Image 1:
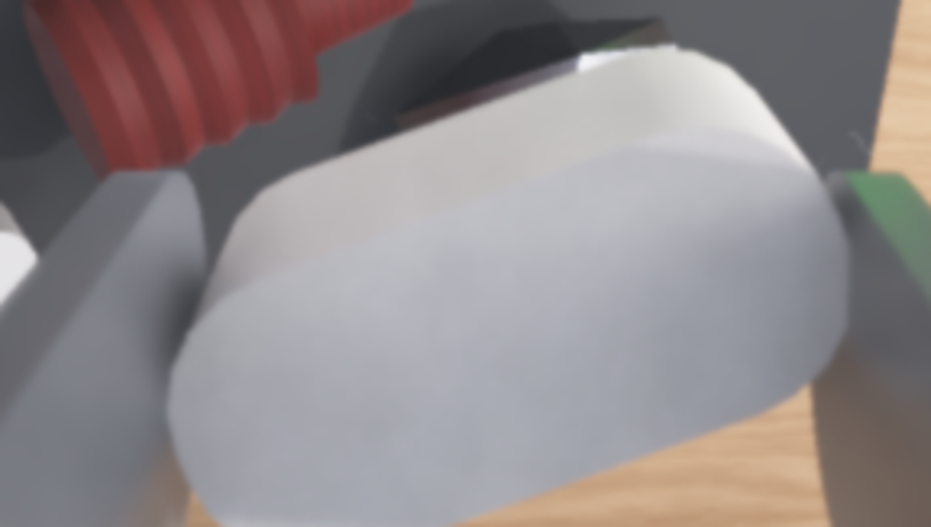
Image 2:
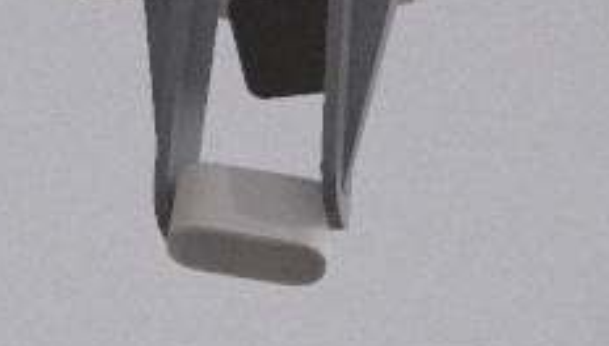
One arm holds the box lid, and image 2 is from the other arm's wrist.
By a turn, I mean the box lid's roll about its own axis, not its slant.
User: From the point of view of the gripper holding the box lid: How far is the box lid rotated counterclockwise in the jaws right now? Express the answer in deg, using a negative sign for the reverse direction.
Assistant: 19.9

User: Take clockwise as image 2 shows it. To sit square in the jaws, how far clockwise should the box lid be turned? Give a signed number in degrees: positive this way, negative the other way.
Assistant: -19.9
